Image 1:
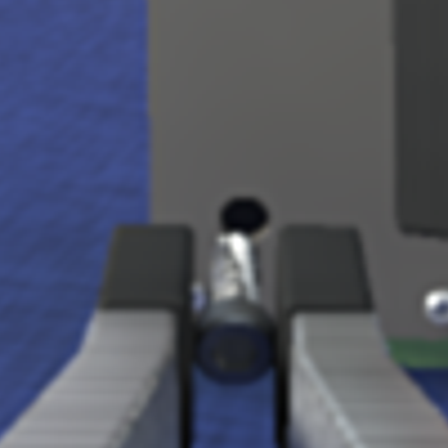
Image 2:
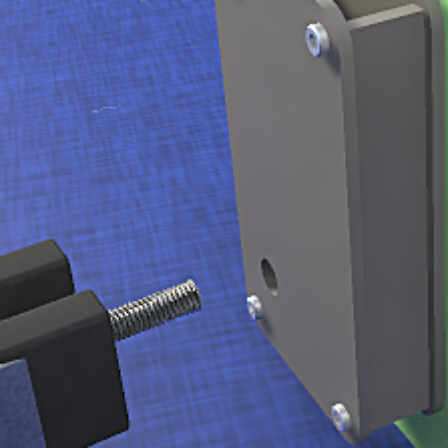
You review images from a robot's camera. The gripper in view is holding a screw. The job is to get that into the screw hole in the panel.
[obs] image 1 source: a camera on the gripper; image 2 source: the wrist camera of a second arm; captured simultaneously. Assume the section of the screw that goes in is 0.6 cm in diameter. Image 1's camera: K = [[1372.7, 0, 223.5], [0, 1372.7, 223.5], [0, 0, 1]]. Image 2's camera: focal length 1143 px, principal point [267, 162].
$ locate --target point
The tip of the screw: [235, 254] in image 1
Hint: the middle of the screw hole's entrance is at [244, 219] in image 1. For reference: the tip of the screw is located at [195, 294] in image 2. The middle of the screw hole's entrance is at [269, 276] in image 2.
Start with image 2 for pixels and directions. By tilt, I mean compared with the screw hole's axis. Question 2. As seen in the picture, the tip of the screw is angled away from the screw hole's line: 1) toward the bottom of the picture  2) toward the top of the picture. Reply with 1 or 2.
2
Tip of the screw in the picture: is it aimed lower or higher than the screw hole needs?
higher
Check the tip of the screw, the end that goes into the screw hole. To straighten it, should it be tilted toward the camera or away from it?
Toward the camera
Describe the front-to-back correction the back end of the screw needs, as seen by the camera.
Leaning away from the camera
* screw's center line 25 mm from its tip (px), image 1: [234, 348]
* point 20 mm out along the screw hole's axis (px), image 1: [233, 283]
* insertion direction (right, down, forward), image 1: [0.08, -0.40, 0.91]
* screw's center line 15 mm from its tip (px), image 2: [119, 323]
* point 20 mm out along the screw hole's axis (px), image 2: [169, 310]
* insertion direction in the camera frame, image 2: [0.90, -0.27, 0.33]
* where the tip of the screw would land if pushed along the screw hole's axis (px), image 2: [268, 269]
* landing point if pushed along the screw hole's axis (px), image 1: [243, 210]
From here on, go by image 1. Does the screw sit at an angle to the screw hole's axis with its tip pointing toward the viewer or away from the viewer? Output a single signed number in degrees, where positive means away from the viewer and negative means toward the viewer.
1
